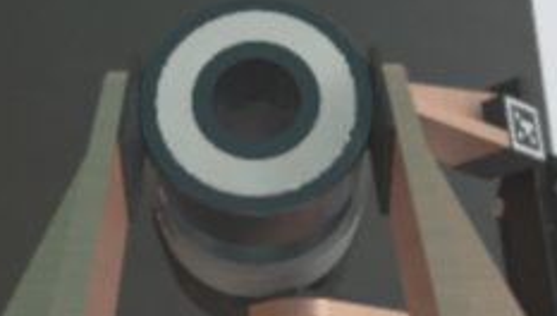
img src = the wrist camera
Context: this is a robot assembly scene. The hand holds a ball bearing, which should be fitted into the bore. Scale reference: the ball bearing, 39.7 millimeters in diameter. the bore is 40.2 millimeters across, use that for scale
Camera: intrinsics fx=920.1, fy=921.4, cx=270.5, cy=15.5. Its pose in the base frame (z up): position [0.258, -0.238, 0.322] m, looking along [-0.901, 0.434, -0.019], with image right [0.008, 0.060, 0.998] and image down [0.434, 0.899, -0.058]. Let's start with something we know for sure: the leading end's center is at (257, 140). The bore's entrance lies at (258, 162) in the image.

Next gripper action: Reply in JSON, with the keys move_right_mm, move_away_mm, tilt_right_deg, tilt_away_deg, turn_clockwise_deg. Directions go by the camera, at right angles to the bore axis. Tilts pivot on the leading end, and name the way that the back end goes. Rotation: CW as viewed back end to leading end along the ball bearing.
{"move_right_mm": 0.1, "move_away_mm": -0.1, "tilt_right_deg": 0, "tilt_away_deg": 0, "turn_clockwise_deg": 0}

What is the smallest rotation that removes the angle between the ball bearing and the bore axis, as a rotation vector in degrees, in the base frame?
[0, 0, 0]

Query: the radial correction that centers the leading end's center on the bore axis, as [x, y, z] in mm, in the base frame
[0.1, 0.1, 0.1]

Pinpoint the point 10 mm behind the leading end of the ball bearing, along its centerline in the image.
(256, 119)

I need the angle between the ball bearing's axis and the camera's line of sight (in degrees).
21°

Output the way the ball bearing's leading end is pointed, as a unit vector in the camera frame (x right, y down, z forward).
[0.00, 0.48, 0.88]

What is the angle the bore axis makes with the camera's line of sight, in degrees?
19°

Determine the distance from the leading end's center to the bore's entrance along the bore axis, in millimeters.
12.1 mm

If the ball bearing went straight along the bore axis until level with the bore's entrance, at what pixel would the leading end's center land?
(257, 162)

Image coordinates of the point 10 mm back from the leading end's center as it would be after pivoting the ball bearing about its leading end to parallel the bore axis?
(256, 119)

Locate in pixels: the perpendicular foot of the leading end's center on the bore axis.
(257, 140)
